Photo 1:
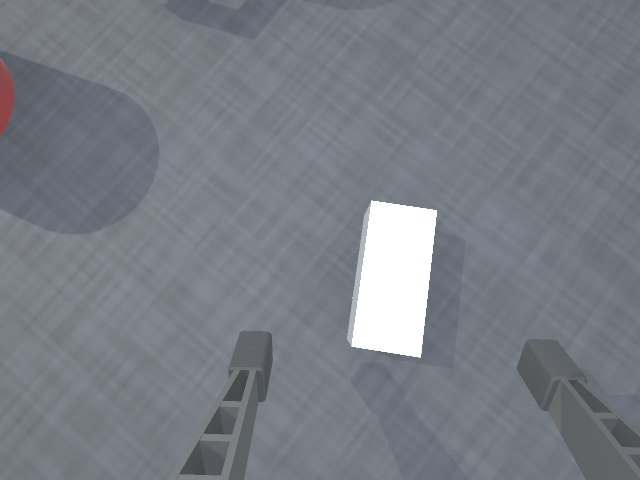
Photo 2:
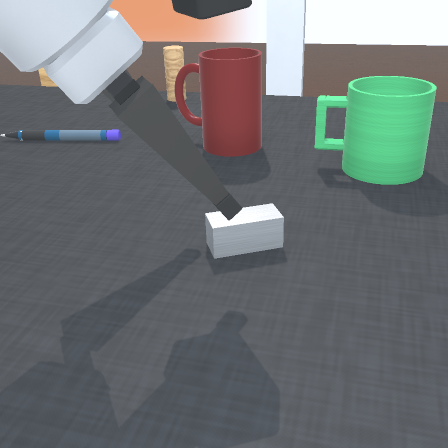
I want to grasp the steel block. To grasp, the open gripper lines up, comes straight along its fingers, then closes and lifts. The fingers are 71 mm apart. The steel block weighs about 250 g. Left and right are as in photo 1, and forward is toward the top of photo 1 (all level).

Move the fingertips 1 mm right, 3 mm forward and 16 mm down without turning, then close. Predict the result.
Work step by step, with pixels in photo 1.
Open fingertips: (281, 332) and (497, 338)
Their height above the table: 34 mm
Way in: clear.
Between the pads: nothing. They close 7 mm short of it.
Answer: The fingers miss it, and close on air.

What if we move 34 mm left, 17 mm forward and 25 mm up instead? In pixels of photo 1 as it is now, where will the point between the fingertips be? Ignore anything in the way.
(268, 289)

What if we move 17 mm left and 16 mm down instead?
(335, 343)

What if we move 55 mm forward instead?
(390, 168)

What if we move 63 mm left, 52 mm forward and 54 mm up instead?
(72, 73)

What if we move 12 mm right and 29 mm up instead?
(476, 369)

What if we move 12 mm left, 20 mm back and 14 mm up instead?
(361, 442)
